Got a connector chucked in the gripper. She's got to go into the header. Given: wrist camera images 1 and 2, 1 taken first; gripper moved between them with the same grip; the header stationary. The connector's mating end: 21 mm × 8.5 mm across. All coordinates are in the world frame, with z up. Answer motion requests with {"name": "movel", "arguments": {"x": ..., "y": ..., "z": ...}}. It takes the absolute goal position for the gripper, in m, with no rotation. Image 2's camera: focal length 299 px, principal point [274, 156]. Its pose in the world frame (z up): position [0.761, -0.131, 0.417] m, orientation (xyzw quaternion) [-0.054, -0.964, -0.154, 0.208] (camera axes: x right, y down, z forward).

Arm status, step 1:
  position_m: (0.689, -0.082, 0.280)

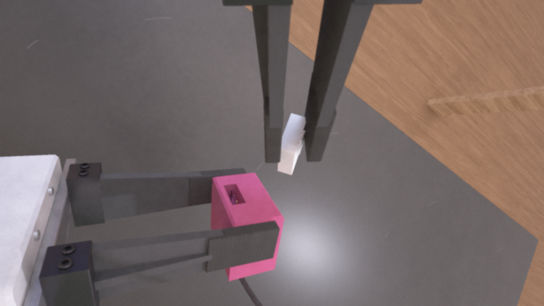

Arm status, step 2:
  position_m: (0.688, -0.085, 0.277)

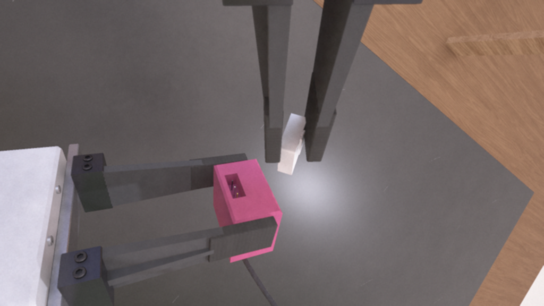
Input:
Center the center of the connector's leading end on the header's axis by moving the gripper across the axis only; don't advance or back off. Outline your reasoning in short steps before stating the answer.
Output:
Now at (0.688, -0.085, 0.277)
Move by (0.027, -0.007, -0.014)
x: 0.688 + 0.027 = 0.715
y: -0.085 - 0.007 = -0.092
z: 0.277 - 0.014 = 0.263
Final answer: {"name": "movel", "arguments": {"x": 0.715, "y": -0.092, "z": 0.263}}
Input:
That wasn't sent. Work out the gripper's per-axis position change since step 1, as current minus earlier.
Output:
(-0.001, -0.003, -0.003)
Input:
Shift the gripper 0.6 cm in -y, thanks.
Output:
{"name": "movel", "arguments": {"x": 0.688, "y": -0.091, "z": 0.277}}
